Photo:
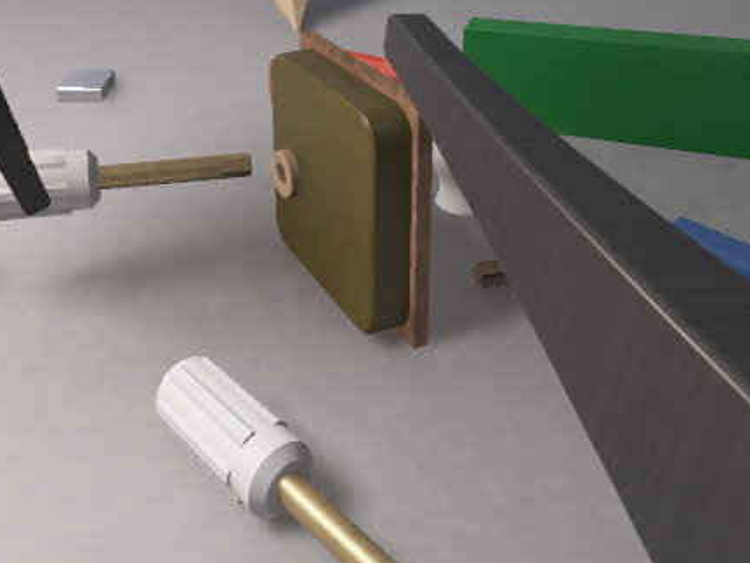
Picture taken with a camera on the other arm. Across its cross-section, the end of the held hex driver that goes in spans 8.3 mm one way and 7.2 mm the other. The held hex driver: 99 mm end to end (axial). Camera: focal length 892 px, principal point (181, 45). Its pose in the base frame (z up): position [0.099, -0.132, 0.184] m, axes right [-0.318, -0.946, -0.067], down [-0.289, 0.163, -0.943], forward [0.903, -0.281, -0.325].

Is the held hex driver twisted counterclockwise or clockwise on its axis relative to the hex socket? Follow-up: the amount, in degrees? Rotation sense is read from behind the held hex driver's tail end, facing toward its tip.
Can't tell exactly from this view: probably between 26° clockwise and 8° counterclockwise. I'd look again from closer, or from another side.

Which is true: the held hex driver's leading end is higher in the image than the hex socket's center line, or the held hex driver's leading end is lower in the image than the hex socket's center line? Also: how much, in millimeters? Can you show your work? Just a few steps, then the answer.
Tip at (250, 164), hex socket at (280, 174)
Gap along the axis ≈ 11.4 mm
Pushed straight in, it lands at (280, 157)
Its miss has a component of 16.6 px up in the image
Scale that way ≈ 2.88 px/mm
Offset = 16.6 / 2.88 = 5.8 mm
Answer: 5.8 mm higher

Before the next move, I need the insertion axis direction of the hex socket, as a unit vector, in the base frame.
[0.00, -1.00, 0.00]

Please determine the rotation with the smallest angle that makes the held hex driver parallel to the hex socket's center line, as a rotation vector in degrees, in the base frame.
[-1, 0, 14]

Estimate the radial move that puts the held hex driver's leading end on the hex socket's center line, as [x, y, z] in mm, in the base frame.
[0.2, 0.0, -6.7]

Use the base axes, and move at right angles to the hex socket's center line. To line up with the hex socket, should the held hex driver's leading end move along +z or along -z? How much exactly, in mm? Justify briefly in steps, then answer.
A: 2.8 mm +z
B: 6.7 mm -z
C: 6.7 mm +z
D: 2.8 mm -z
Move down in the image ≈ 5.8 mm, along [-0.49, 0.00, -0.87]
Move farther from the camera ≈ 3.4 mm, along [0.87, 0.00, -0.49]
z: 5.8 × -0.87 + 3.4 × -0.49 = -6.7 mm
Answer: B

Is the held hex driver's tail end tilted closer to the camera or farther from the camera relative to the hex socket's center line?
farther

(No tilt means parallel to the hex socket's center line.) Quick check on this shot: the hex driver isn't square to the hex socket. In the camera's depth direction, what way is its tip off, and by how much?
Toward the camera, 12°

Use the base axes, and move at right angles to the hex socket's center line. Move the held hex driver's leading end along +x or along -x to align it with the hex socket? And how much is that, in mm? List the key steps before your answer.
Move down in the image ≈ 5.8 mm, along [-0.49, 0.00, -0.87]
Move farther from the camera ≈ 3.4 mm, along [0.87, 0.00, -0.49]
x: 5.8 × -0.49 + 3.4 × 0.87 = 0.1 mm
Answer: 0.1 mm +x

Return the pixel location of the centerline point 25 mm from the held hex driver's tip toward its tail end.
(178, 170)

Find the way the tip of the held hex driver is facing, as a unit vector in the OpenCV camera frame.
[0.99, -0.08, 0.07]

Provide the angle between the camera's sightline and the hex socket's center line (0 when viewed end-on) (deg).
69

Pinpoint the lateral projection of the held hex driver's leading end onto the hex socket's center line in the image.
(250, 181)
